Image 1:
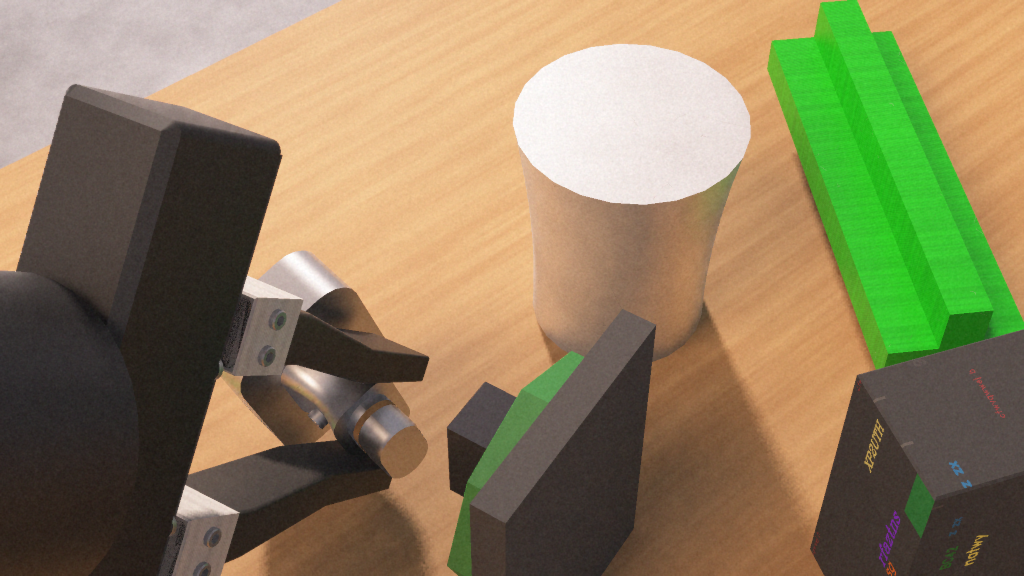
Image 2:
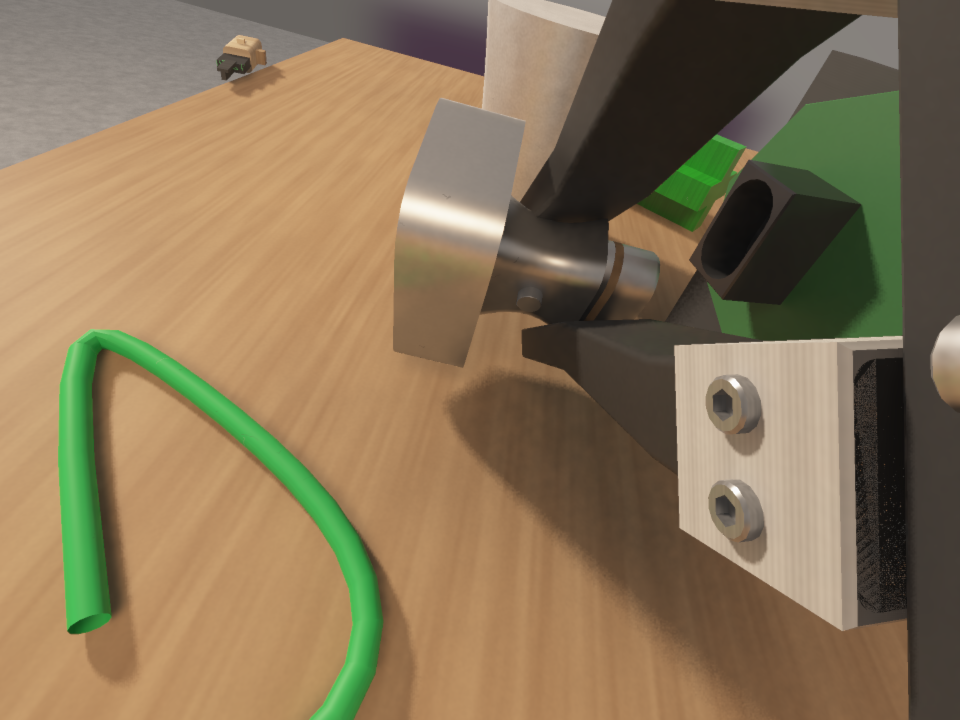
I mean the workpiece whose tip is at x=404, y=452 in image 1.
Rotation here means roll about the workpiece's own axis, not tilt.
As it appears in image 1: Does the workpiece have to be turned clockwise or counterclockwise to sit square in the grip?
counterclockwise
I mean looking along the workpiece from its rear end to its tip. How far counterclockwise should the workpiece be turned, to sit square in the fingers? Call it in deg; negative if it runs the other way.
-30.7
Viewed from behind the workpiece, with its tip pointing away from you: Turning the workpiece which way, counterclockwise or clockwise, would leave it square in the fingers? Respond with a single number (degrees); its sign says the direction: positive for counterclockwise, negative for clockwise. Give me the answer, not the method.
-30.7
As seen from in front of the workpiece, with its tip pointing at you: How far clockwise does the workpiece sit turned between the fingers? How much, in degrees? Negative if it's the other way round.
+30.7
